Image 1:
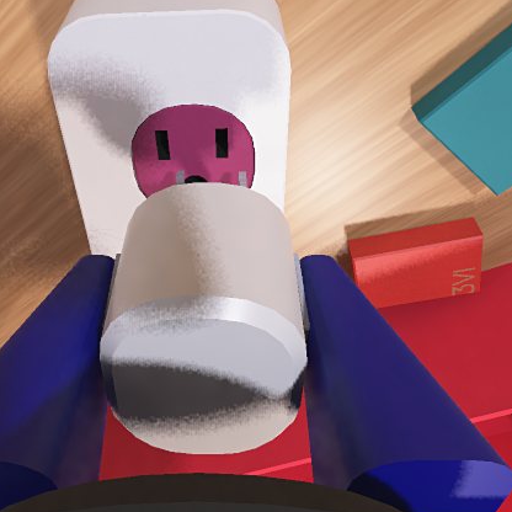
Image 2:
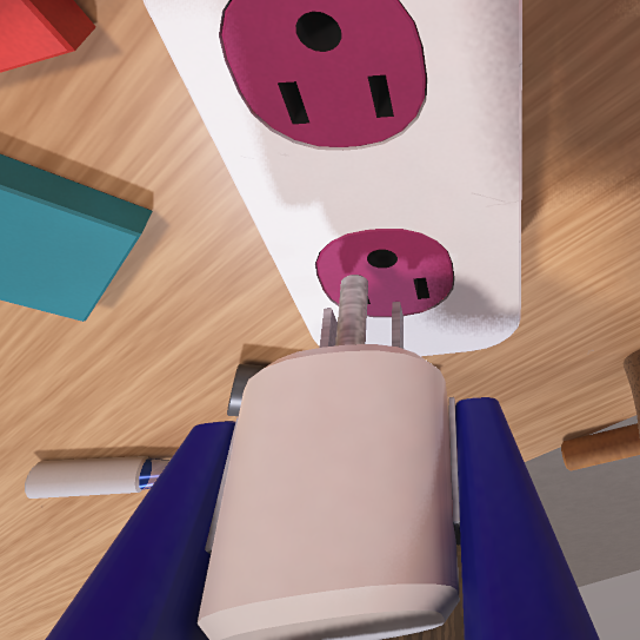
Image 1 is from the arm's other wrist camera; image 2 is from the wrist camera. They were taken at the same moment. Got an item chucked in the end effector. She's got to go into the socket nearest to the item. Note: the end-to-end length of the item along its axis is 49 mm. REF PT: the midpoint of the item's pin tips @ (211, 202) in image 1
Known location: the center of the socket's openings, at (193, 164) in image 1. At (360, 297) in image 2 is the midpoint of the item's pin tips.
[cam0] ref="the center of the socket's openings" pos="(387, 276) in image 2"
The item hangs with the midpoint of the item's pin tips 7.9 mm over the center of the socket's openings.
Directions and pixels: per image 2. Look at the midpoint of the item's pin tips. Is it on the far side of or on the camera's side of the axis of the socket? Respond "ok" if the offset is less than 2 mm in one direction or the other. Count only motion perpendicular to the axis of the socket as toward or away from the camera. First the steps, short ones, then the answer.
Image 2: tip at (360, 297), socket at (387, 276)
Image 1: tip at (211, 202), socket at (193, 164)
Let g be the gap along the axis, d the offset away from image 2's camera, and s the offset to the right in image 2
s ≈ -4.8 mm
In image 2 it looks 4.0 mm out along the axis: 0.8 g + 0.6 d + 0.02 s = 4.0
In image 1 it looks 8.0 mm out along the axis: 0.57 g - 0.82 d - 0.1 s = 8.0
Solving: g = 7.9 mm, d = -3.7 mm
=> camera's side
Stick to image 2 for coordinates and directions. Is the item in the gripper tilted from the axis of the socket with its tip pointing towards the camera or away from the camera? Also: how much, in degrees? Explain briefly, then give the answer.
If it were straight, the item would be seen about 55° from end-on
It's seen about 58° from end-on
Its rear end leans 58 - 55 = 3° away from the camera, so its tip points towards the camera
=> towards, 3°
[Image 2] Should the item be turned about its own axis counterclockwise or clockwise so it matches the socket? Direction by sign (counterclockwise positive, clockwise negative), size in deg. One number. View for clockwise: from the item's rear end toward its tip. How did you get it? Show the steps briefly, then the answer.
Across its tip, its midline runs from (321, 301) to (398, 294)
Matched to the socket, that would run from (321, 302) to (398, 293)
So it's rolled about 2° clockwise
=> 2
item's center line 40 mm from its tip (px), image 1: (205, 347)
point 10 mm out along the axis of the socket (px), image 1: (192, 191)
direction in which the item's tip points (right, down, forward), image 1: [0.02, -0.61, 0.79]
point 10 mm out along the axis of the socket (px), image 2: (384, 319)
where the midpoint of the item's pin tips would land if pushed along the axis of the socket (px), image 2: (363, 264)
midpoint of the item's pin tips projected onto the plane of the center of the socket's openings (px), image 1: (211, 181)
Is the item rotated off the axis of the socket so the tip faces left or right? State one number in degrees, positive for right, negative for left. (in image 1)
1
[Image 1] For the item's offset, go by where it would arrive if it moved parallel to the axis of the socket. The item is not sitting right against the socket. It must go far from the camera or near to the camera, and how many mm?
Near to the camera, by 4.4 mm.
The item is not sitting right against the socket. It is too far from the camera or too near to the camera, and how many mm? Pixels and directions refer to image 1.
Too far from the camera, by 4.4 mm.
